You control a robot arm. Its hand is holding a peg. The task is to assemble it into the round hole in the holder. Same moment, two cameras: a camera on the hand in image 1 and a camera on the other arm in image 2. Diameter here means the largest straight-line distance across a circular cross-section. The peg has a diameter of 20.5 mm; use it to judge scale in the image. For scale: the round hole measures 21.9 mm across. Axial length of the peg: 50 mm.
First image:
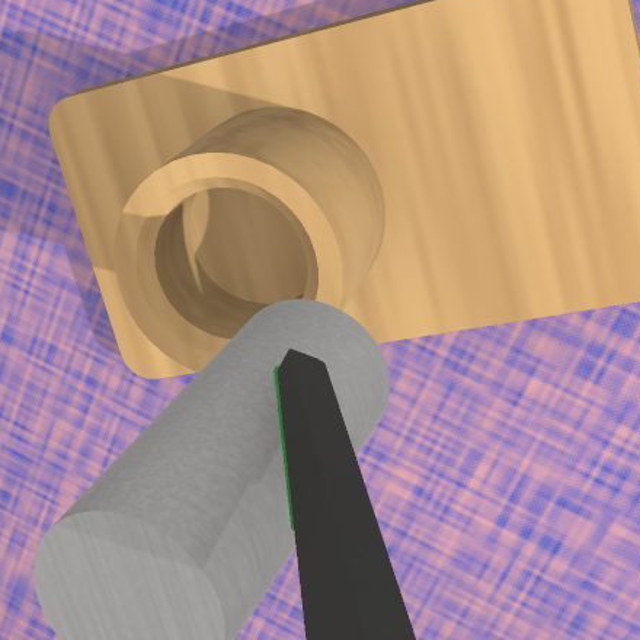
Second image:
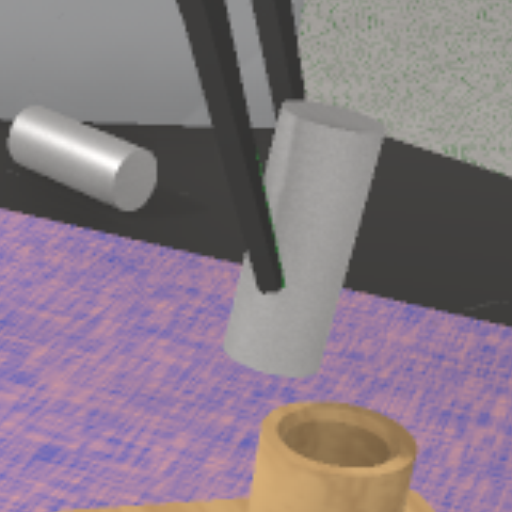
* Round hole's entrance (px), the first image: (225, 269)
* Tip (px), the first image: (311, 374)
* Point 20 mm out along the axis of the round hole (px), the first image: (174, 322)
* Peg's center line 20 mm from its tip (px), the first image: (248, 451)
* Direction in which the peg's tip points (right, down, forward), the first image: [0.43, -0.39, 0.82]
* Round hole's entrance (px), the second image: (338, 436)
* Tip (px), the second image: (271, 356)
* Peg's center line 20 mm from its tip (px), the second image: (295, 264)
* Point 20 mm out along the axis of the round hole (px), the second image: (355, 348)
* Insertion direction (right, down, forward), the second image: [-0.09, 0.84, 0.54]
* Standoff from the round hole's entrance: 13.1 mm
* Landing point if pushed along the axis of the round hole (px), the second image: (262, 413)
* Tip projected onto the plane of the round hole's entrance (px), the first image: (335, 336)
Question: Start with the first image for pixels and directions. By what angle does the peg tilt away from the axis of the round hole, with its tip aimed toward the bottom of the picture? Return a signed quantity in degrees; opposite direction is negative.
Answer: -4
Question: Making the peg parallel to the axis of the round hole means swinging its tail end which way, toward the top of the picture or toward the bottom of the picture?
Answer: Up
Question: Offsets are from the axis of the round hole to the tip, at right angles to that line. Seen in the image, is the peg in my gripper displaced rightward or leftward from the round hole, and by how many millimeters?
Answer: Rightward, 15.6 mm
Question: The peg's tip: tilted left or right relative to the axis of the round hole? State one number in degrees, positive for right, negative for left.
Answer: 6
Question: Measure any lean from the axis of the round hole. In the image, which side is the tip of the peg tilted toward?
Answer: Right
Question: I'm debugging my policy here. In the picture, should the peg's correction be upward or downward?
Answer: Upward
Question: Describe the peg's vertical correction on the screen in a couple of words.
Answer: Move it up
